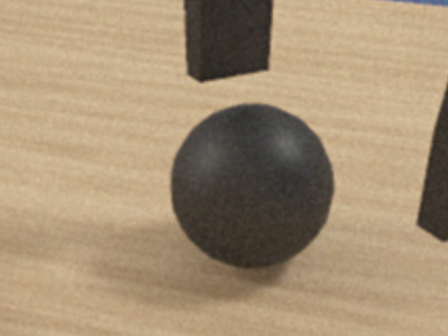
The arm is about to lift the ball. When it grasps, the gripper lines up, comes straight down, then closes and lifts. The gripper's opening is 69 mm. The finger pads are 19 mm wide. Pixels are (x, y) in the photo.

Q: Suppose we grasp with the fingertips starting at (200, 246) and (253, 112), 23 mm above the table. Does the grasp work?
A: Yes
